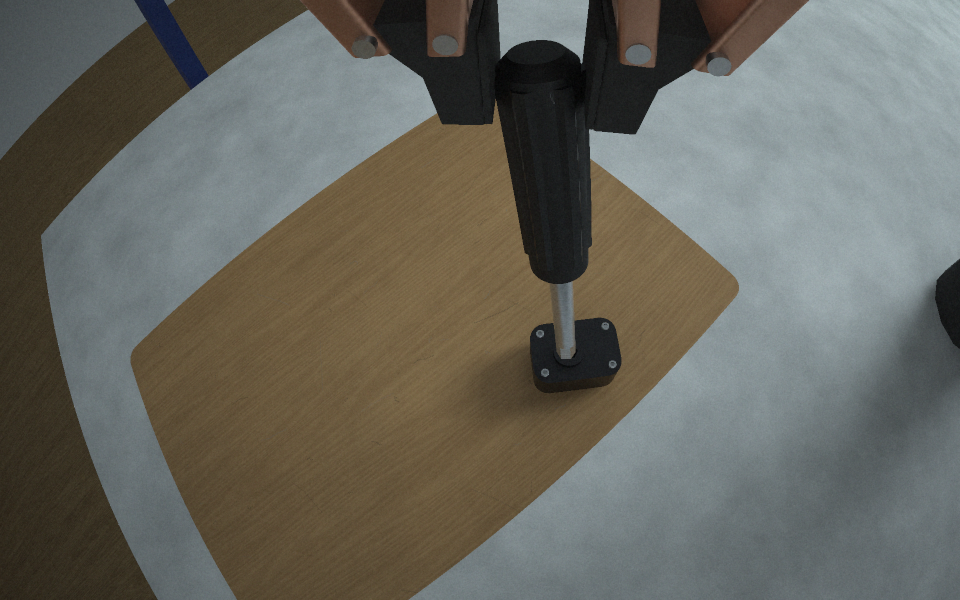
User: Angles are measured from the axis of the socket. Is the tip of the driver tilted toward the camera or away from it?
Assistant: toward

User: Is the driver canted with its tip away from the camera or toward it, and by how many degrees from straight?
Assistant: Tip toward the camera, 8°

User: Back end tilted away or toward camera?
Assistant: away

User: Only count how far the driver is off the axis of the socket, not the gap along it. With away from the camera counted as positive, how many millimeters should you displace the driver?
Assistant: 14 mm

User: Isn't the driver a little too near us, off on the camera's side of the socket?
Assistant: Yes

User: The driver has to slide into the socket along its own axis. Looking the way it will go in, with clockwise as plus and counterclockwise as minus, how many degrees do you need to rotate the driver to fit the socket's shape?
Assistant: -10°

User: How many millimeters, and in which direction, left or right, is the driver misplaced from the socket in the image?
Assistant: 1 mm, left

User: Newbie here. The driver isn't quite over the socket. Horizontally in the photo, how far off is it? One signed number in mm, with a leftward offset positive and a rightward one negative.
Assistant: +1 mm

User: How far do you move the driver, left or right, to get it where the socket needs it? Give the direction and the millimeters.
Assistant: 1 mm right

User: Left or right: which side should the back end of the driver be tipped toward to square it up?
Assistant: Right

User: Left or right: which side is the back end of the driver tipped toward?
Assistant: Left
